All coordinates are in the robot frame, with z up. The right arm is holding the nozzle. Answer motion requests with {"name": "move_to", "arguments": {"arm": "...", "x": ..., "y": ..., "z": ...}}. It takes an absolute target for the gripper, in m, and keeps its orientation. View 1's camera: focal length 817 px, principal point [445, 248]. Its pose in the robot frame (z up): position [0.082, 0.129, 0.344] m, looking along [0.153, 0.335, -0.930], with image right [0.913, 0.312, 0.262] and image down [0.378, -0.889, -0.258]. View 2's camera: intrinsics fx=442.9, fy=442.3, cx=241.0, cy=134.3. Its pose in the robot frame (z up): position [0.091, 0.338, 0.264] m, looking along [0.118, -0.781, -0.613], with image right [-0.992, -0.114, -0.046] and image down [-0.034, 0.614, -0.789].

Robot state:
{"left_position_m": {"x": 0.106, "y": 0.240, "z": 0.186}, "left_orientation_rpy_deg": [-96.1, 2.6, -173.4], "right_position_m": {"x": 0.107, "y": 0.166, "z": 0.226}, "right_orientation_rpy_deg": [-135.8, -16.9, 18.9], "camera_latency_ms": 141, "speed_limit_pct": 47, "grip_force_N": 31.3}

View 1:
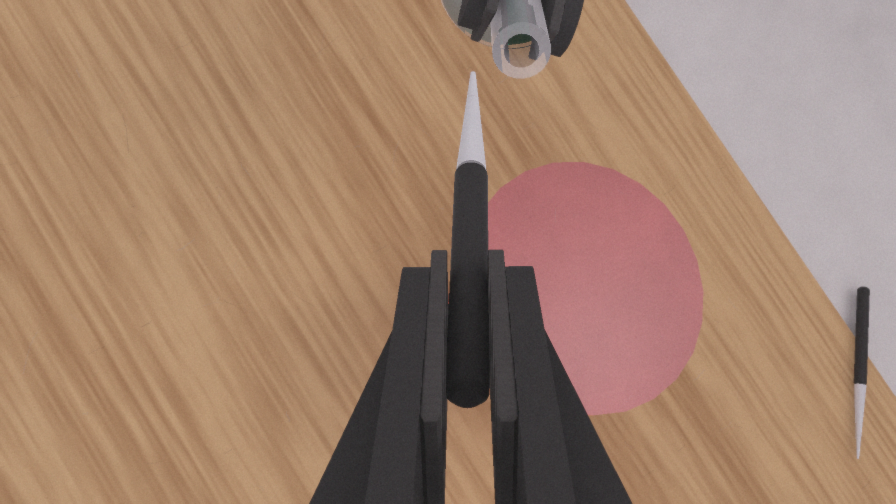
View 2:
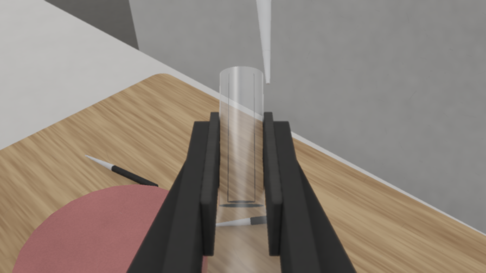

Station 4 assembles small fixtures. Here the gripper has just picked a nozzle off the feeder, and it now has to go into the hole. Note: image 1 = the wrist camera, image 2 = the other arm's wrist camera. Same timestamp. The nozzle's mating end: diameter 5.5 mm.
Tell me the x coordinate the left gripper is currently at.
0.106
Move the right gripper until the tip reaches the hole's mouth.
{"name": "move_to", "arguments": {"arm": "right", "x": 0.114, "y": 0.172, "z": 0.232}}
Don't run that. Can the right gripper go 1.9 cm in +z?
{"name": "move_to", "arguments": {"arm": "right", "x": 0.107, "y": 0.166, "z": 0.245}}
